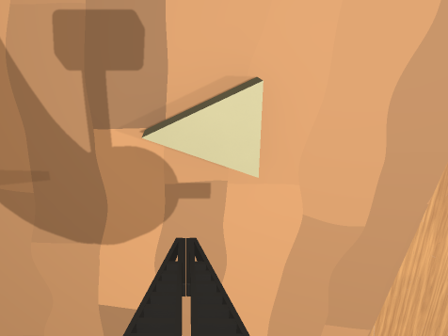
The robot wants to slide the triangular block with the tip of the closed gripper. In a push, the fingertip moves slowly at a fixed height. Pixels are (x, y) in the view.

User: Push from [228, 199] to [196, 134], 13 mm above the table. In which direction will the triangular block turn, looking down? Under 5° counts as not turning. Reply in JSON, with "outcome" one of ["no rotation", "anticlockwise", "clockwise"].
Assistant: {"outcome": "clockwise"}

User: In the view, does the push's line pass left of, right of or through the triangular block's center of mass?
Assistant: Left of it

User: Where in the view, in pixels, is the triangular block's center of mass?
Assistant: [219, 130]
